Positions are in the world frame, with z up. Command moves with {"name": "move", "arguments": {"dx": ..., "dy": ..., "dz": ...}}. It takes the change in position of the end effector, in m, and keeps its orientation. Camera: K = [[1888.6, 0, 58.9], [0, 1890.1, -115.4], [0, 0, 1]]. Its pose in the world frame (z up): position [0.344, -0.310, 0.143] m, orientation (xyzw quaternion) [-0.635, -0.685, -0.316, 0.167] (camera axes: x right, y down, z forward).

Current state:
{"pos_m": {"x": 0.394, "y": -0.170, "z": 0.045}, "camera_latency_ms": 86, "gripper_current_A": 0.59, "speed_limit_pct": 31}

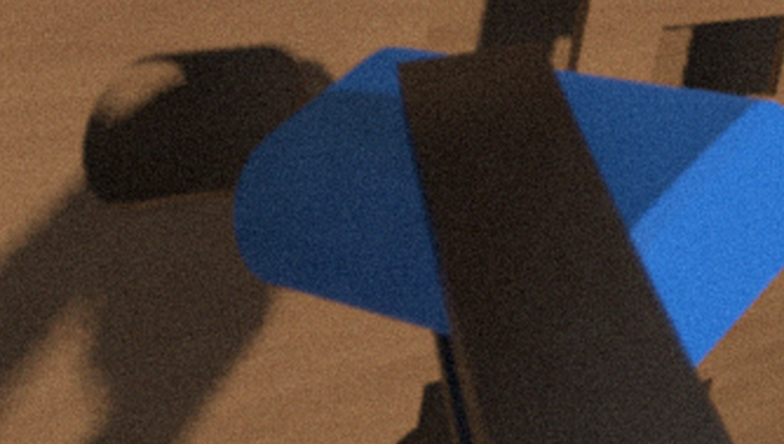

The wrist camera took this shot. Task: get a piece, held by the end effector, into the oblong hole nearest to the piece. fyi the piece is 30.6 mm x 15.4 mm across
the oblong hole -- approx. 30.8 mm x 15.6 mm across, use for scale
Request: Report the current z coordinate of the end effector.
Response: 0.045 m

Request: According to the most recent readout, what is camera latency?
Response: 86 ms

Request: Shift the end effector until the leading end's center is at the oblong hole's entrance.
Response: {"name": "move", "arguments": {"dx": 0.000, "dy": -0.007, "dz": -0.011}}

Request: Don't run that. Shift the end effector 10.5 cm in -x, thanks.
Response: {"name": "move", "arguments": {"dx": -0.105, "dy": 0.000, "dz": 0.000}}
